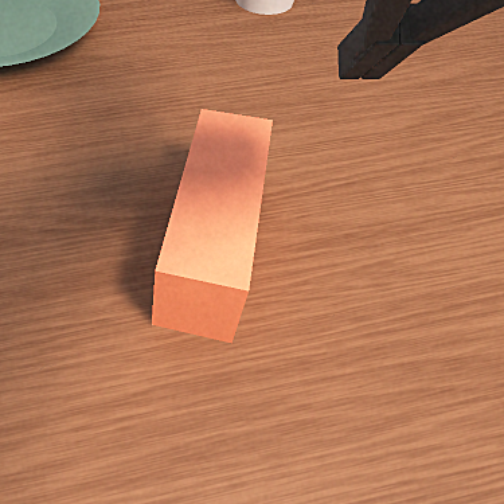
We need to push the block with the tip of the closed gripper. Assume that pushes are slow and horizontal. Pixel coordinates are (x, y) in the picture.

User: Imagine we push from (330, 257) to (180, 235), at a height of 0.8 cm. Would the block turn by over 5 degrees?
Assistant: Yes
